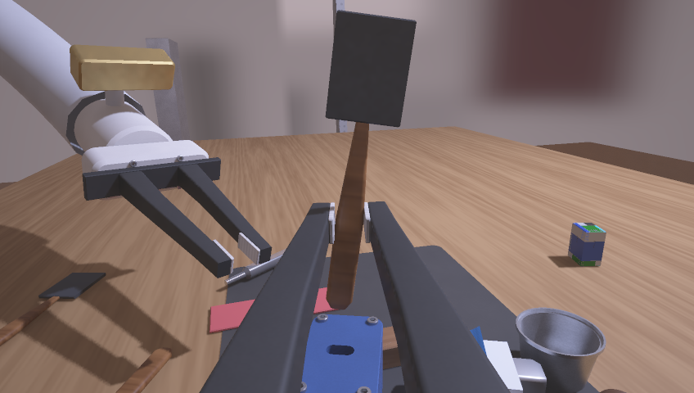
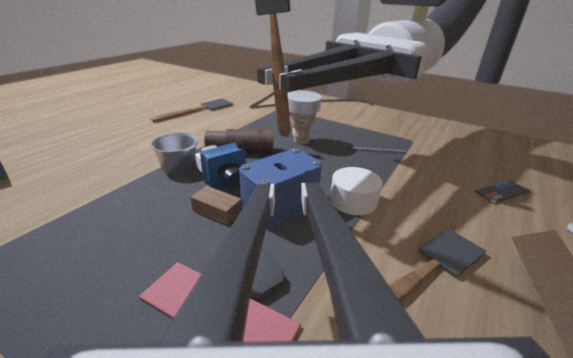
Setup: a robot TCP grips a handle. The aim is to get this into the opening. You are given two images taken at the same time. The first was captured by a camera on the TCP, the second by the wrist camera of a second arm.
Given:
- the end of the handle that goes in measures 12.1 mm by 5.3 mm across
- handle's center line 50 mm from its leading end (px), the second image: (278,67)
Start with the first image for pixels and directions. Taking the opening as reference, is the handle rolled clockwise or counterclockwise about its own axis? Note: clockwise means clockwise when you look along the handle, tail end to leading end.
counterclockwise
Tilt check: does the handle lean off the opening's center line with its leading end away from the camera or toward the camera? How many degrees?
toward, 1°
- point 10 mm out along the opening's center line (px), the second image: (280,155)
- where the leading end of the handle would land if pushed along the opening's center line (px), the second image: (284,165)
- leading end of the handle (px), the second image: (284,135)
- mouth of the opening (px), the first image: (340,349)
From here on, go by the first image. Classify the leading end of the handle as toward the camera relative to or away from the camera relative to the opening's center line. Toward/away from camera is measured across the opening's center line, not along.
toward
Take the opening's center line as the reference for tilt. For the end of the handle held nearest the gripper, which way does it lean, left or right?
right
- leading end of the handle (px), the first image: (338,307)
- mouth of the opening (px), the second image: (280,166)
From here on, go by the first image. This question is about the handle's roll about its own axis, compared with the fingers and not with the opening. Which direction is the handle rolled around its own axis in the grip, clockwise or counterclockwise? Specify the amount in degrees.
0°
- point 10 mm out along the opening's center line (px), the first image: (339,332)
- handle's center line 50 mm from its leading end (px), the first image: (351,202)
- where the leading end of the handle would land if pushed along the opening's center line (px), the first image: (339,355)
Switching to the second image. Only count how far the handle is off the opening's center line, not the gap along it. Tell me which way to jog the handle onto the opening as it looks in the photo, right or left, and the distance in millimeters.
Left, 2.8 millimeters
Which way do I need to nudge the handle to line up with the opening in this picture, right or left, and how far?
Left, 2.8 mm
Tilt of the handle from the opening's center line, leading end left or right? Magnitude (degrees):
right, 7°
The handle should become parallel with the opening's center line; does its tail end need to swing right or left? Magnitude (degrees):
right, 7°
